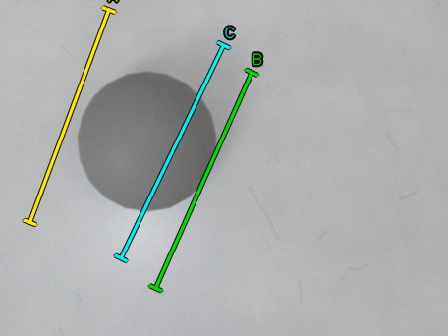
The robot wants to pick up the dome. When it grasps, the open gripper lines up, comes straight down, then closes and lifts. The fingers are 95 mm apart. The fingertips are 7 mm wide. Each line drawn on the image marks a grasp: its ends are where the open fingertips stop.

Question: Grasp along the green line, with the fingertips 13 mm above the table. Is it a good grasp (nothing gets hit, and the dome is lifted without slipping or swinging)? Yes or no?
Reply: No
